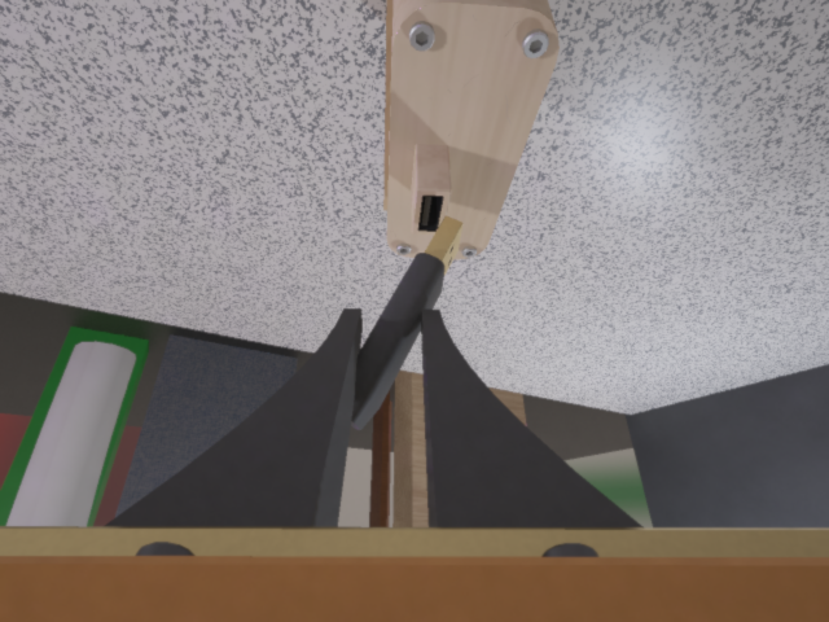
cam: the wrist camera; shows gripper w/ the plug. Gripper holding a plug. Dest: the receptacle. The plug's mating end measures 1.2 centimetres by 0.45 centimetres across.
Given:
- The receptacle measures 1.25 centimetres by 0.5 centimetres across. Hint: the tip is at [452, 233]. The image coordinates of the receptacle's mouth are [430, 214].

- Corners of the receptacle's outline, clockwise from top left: [422, 194], [444, 195], [437, 232], [417, 231]
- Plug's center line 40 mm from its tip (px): [371, 378]
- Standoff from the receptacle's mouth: 3 mm
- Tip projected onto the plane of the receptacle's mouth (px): [451, 223]
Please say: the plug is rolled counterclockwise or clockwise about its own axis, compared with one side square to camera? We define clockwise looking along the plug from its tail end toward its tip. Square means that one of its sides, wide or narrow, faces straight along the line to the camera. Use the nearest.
Counterclockwise
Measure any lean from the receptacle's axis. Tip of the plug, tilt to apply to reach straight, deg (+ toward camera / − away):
-2°
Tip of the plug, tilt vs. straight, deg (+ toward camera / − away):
2°
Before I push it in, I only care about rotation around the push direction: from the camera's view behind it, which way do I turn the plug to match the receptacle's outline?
Clockwise
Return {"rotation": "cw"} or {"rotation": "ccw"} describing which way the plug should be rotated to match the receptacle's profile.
{"rotation": "cw"}
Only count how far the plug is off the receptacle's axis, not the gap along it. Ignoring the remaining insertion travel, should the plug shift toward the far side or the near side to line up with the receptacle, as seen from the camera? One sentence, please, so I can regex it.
It should shift toward the near side.
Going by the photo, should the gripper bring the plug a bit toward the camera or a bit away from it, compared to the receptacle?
A bit toward the camera, 4 mm.
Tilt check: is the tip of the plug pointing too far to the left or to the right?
right
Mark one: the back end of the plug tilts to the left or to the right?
left
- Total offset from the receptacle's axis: 6 mm
